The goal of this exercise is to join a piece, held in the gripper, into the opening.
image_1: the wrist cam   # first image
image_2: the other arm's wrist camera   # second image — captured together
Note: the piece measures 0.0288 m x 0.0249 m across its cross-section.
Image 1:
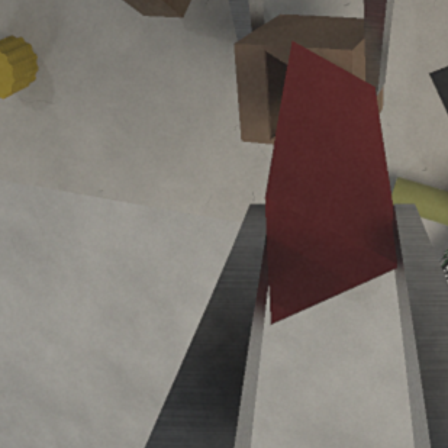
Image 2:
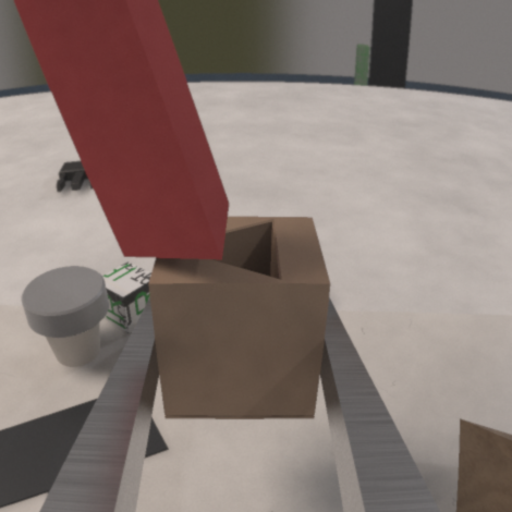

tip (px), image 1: [320, 86]
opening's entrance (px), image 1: [293, 98]
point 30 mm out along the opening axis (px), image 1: [257, 133]
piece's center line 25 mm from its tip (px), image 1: [318, 117]
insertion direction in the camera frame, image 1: [0.29, -0.50, 0.81]
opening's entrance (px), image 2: [239, 245]
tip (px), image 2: [190, 238]
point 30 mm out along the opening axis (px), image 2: [239, 123]
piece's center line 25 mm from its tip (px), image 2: [150, 135]
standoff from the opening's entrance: 5.5 mm
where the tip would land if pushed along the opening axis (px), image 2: [191, 259]
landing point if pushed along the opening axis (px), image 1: [325, 80]
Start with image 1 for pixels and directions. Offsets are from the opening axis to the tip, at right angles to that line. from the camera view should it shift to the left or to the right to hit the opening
to the left
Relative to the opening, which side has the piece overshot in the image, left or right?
Right
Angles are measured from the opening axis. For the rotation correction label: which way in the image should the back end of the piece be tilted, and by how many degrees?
Left, 17°
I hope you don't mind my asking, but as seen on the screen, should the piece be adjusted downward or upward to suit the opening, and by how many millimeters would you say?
Downward, 6.9 mm
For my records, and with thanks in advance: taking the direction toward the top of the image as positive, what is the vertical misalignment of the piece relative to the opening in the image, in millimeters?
+6.9 mm
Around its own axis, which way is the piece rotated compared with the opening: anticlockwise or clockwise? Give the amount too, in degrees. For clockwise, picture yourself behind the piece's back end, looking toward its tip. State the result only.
2° clockwise
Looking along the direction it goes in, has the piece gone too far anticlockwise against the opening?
No
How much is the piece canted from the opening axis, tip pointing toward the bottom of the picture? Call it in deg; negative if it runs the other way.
-1
